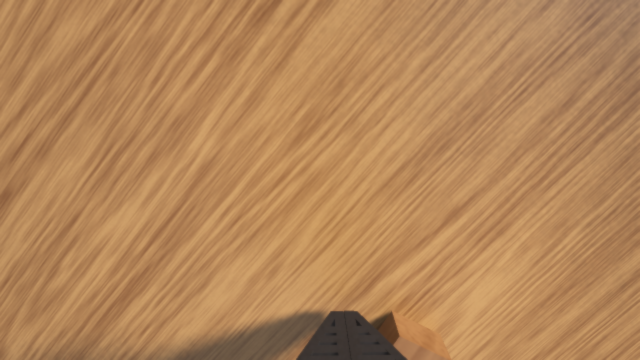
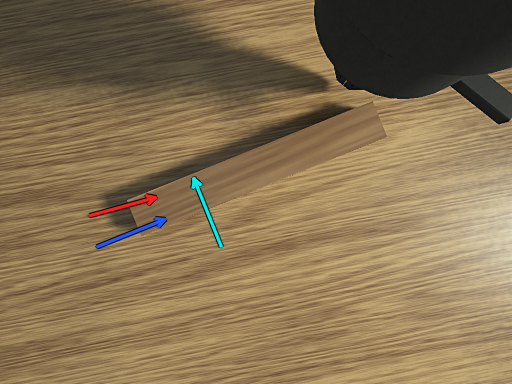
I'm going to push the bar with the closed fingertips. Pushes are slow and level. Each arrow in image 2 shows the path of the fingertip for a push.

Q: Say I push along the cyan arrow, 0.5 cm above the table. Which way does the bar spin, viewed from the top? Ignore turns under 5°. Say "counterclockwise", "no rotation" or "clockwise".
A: clockwise
